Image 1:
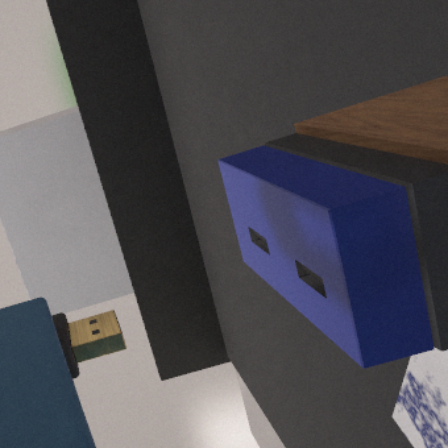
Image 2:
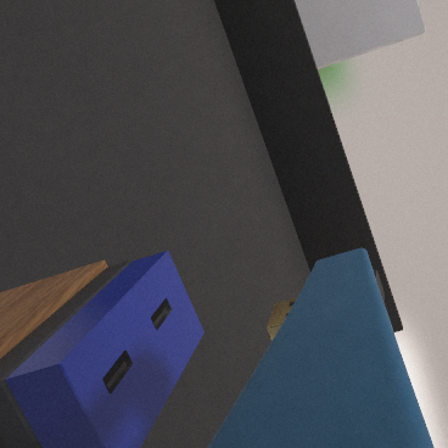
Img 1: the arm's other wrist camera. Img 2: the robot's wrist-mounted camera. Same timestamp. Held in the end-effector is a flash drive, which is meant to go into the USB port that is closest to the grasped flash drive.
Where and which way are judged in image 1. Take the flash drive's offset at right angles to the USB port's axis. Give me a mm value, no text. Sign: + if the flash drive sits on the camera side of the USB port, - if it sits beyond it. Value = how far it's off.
-1.8
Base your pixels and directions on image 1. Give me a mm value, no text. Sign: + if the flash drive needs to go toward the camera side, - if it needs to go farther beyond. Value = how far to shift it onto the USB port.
1.8
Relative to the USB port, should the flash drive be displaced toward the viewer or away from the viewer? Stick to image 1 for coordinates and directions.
Toward the viewer
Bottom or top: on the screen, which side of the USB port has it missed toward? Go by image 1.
top
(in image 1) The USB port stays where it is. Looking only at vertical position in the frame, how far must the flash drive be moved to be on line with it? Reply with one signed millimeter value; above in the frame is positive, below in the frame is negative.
-1.0 mm
